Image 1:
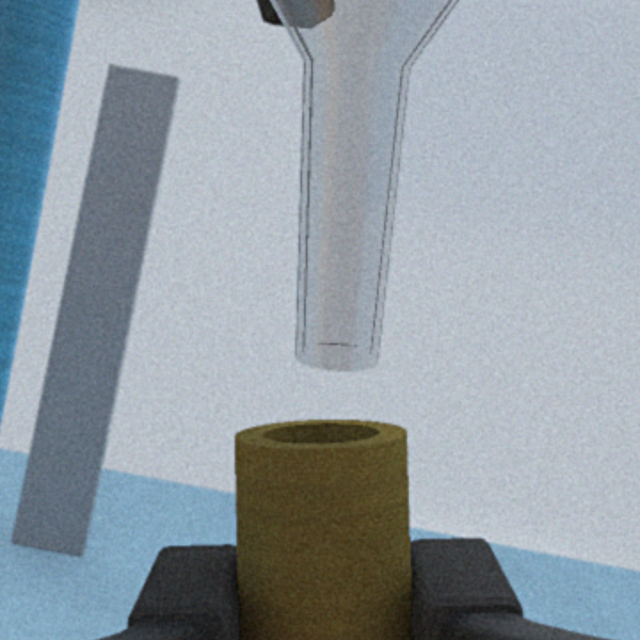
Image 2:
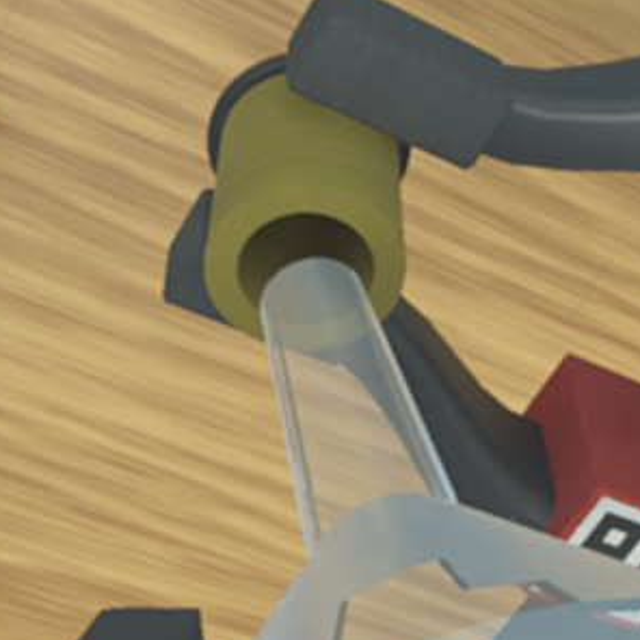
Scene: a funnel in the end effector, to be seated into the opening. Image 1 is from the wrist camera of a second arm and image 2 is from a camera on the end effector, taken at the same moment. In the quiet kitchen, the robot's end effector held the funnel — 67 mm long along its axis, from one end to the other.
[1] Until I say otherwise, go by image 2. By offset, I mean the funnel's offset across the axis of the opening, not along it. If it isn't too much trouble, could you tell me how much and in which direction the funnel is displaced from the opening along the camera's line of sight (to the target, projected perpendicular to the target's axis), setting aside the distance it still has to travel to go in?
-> 1.8 mm toward the camera
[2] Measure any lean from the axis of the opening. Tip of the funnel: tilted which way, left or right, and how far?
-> 11° to the left
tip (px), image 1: [336, 359]
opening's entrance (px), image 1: [320, 433]
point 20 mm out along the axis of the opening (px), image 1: [315, 237]
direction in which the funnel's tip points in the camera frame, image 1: [-0.07, 0.99, 0.12]
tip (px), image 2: [312, 301]
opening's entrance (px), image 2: [306, 269]
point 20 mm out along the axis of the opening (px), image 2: [301, 414]
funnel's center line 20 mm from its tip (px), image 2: [360, 456]
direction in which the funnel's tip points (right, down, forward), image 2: [-0.33, -0.49, 0.81]
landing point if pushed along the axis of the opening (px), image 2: [313, 253]
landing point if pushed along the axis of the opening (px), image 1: [338, 432]
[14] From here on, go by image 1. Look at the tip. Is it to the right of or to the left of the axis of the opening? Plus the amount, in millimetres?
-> 1.8 mm right
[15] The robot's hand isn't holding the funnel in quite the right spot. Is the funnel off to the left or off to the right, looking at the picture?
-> It's off to the right.
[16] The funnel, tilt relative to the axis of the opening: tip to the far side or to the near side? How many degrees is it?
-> 9° to the far side
